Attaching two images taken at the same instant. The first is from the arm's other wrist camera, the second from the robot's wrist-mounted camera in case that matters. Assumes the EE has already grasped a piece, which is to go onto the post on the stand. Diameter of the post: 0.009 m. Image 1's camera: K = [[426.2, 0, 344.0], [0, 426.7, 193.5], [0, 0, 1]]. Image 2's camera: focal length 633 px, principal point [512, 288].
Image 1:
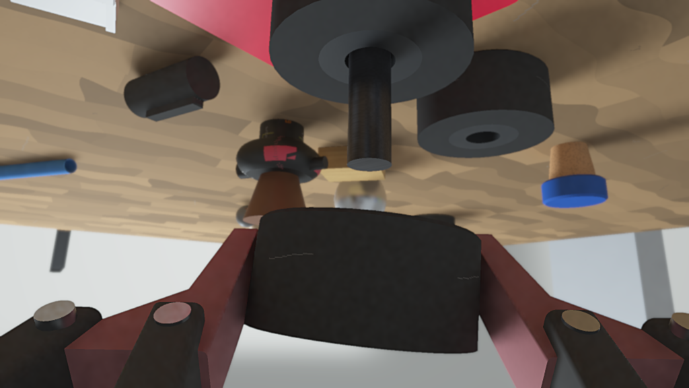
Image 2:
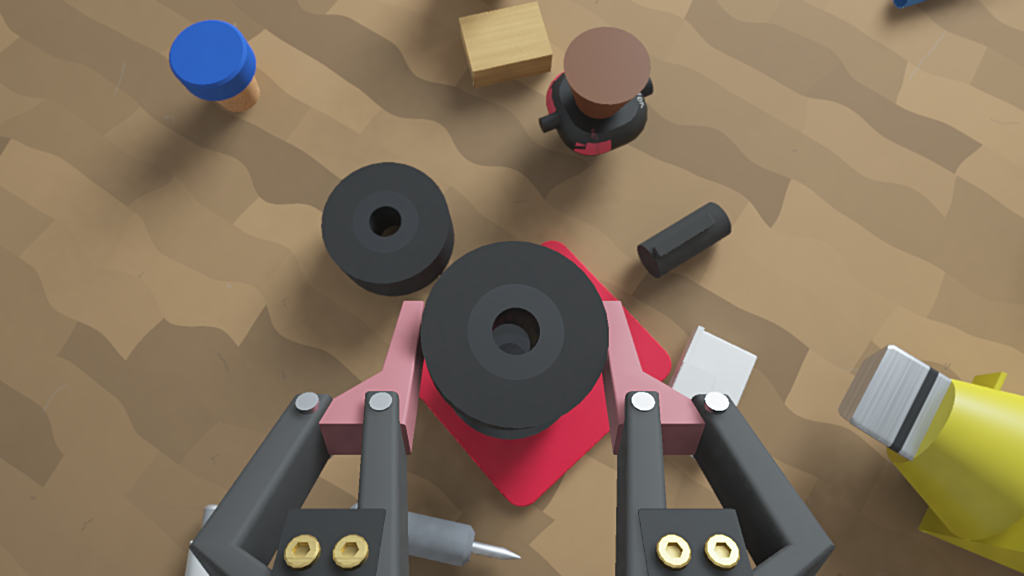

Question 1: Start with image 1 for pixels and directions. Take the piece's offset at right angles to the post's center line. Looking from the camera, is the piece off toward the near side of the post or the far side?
Far side
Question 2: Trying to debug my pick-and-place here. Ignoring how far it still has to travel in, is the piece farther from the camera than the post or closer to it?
Farther
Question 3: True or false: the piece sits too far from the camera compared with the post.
True
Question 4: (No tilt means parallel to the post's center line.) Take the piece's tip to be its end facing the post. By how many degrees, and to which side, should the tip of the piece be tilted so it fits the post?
5° to the left
